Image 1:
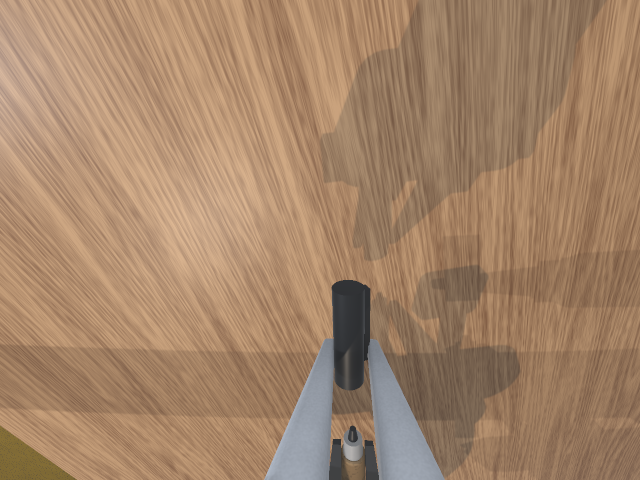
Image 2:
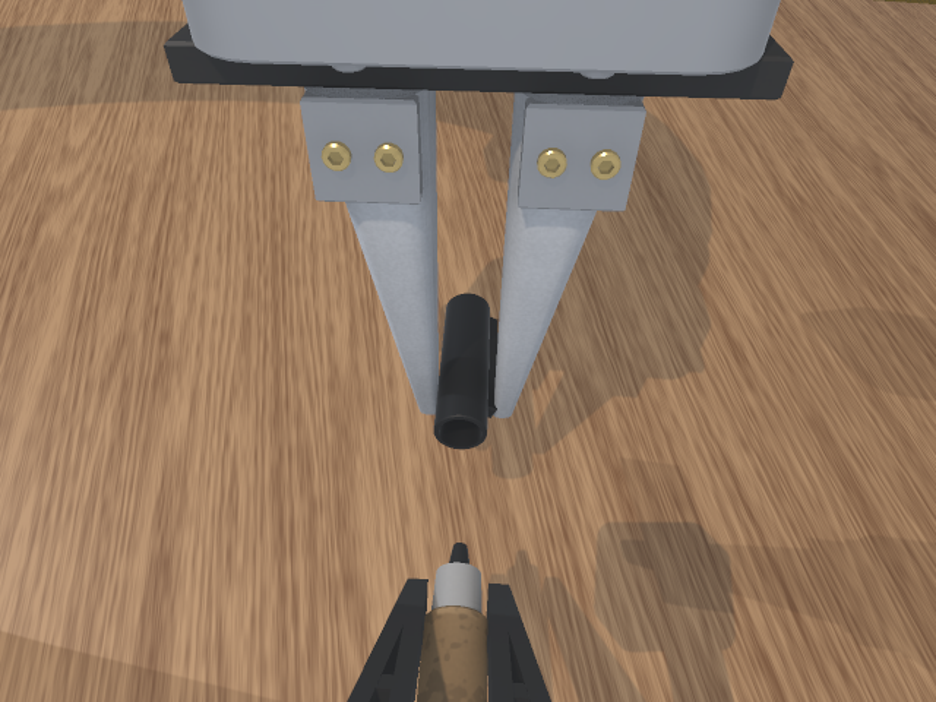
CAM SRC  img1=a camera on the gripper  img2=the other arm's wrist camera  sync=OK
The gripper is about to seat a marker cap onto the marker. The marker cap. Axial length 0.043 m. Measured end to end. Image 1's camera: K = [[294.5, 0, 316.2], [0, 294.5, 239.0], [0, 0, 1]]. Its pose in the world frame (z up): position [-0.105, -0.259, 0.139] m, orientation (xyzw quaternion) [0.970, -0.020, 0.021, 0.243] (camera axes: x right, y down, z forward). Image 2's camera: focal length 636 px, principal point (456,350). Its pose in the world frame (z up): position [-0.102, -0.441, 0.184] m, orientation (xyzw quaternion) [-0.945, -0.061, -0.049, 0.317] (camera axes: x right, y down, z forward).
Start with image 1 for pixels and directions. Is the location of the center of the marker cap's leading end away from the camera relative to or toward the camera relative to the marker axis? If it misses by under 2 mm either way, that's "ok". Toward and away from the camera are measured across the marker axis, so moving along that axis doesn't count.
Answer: ok
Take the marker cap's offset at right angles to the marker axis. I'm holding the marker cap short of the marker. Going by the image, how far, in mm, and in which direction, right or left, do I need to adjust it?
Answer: 1.4 mm, right
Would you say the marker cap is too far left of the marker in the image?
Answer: Yes
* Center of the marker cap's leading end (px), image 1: (349,379)
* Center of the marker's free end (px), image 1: (352,428)
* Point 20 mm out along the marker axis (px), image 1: (352,393)
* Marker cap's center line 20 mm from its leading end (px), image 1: (348,339)
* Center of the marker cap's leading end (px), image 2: (460,433)
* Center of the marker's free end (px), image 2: (460,546)
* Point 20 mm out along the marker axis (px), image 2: (464,462)
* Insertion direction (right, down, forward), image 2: [-0.05, 0.69, -0.72]
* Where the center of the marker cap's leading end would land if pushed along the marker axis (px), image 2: (453,546)
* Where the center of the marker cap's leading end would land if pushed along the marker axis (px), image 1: (349,428)
